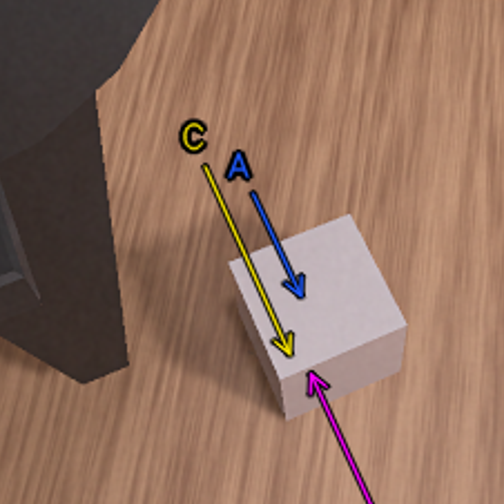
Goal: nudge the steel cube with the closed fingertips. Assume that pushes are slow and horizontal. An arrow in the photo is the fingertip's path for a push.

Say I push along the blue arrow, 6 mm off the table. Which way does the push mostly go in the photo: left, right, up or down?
down

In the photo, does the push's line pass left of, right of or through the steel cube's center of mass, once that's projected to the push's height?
Through it

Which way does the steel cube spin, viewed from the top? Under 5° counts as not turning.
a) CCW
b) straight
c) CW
b
